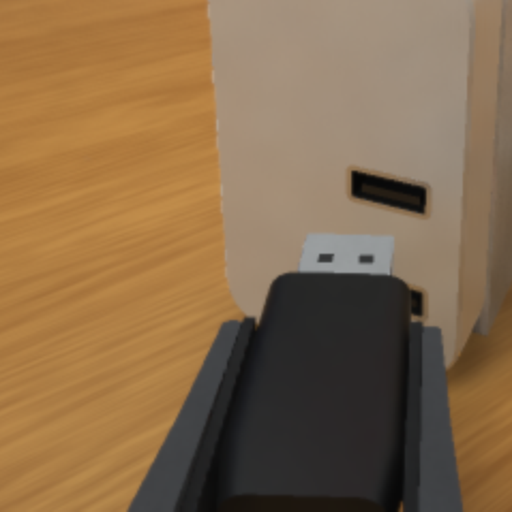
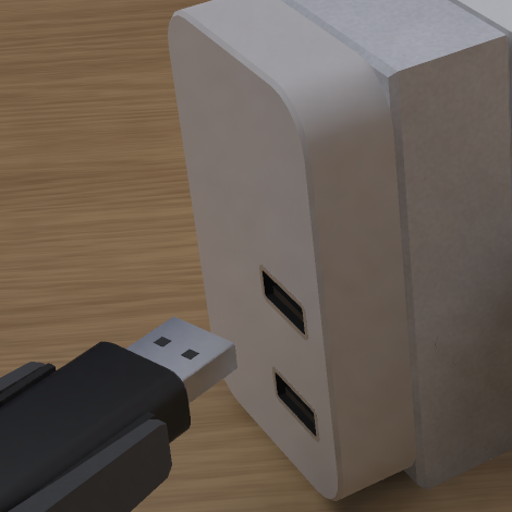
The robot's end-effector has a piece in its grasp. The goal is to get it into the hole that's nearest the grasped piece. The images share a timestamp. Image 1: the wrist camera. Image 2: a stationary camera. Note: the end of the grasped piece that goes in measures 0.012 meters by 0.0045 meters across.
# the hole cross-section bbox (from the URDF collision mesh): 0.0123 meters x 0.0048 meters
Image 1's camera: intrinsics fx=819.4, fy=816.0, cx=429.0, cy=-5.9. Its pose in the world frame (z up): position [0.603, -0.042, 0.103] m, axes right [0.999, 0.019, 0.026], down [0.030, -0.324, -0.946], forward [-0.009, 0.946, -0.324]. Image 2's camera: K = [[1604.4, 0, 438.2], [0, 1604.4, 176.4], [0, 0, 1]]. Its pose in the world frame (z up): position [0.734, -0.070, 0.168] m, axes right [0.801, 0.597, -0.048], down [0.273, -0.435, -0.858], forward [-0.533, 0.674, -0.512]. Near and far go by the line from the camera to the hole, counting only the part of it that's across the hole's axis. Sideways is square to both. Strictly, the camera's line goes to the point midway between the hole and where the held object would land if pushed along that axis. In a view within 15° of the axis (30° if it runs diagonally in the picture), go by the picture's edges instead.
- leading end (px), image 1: (350, 247)
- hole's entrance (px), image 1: (388, 192)
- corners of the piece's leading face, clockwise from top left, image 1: (306, 232), (394, 234), (393, 262), (307, 260)
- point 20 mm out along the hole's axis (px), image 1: (324, 270)
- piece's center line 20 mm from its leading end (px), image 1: (333, 350)
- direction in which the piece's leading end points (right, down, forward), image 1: [0.01, -0.30, 0.95]
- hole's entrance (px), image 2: (283, 301)
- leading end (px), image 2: (206, 341)
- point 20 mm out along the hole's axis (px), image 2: (157, 351)
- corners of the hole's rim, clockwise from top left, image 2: (262, 269), (302, 308), (305, 335), (265, 295)
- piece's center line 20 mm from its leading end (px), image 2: (102, 414)
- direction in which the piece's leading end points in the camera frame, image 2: [0.59, -0.41, 0.69]
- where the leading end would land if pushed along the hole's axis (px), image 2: (284, 310)
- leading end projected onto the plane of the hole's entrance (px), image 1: (387, 200)

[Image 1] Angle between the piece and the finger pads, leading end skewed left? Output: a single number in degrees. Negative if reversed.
0

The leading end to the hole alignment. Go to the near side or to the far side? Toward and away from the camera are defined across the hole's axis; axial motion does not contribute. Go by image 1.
near side

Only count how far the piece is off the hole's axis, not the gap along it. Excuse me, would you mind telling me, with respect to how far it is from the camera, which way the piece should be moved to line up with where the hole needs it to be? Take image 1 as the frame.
Nearer the camera

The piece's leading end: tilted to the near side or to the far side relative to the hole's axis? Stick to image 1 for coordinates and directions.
far side

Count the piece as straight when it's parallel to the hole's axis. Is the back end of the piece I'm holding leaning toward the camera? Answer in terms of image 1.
Yes.

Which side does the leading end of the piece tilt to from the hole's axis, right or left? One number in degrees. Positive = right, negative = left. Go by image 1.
-17

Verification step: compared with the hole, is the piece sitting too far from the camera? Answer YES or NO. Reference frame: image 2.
YES

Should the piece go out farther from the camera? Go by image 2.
No
